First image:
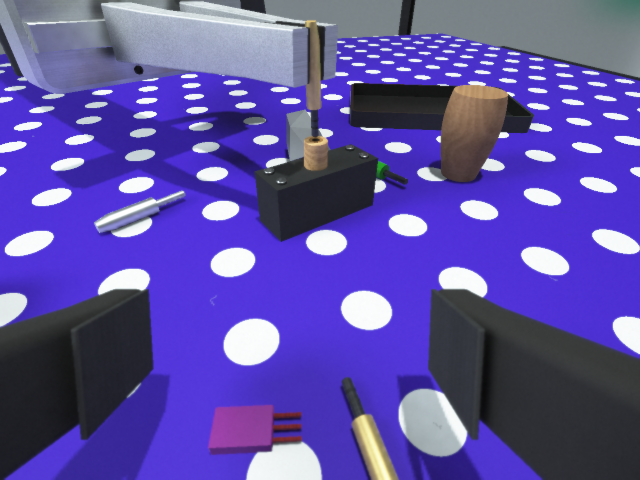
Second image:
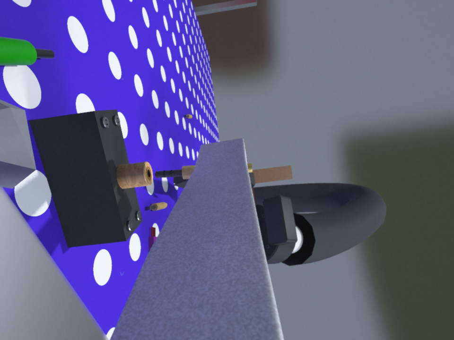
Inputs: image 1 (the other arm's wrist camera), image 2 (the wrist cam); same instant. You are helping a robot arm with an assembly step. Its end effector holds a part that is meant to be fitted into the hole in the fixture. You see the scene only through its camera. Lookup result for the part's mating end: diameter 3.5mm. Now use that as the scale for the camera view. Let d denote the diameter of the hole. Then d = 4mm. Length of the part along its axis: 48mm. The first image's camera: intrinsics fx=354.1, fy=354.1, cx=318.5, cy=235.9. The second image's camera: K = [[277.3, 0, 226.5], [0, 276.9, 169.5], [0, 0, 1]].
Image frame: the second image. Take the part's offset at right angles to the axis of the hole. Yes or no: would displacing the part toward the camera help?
Yes

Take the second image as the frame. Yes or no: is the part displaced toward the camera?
No

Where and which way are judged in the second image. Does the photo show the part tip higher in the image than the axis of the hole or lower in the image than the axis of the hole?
lower

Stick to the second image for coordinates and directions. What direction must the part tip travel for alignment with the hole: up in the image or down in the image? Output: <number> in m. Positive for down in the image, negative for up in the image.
-0.001

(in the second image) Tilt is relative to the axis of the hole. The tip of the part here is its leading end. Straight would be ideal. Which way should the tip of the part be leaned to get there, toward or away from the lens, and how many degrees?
Away from the lens, 2°

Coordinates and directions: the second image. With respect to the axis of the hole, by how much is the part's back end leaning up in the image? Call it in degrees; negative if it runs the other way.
-3
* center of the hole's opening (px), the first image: (315, 140)
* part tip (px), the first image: (315, 136)
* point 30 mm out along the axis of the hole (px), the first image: (316, 74)
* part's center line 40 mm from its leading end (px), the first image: (311, 44)
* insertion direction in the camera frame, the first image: [-0.01, 0.80, 0.60]
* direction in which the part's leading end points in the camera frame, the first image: [0.03, 0.77, 0.64]
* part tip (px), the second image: (155, 174)
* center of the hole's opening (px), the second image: (148, 173)
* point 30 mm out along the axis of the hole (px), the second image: (208, 165)
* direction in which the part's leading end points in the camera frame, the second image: [-1.00, 0.07, 0.04]
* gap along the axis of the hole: 0.003 m
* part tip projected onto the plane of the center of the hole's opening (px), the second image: (150, 175)
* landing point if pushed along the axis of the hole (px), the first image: (315, 141)

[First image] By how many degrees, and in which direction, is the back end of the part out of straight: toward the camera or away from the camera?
3°, toward the camera

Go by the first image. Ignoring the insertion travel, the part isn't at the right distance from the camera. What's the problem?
It's too close to the camera.

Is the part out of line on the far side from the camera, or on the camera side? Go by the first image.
On the camera side, 2 mm.
